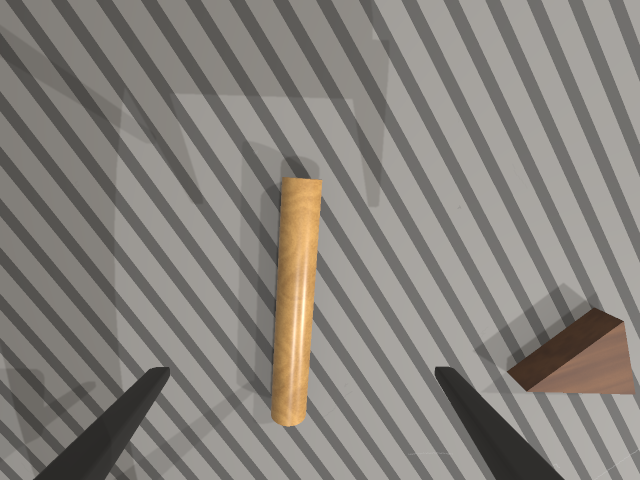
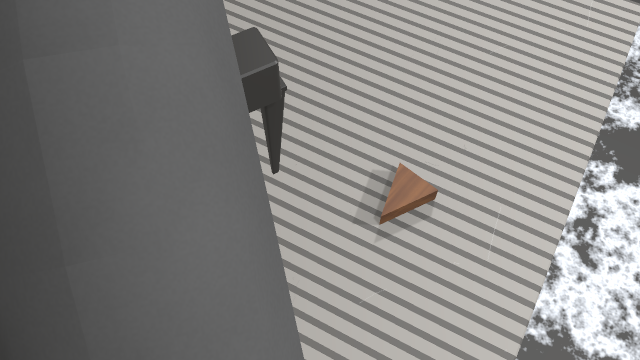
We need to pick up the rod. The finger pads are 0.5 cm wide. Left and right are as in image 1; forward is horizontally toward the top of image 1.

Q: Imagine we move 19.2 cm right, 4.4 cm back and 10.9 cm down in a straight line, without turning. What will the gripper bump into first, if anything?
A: The triangular wooden block
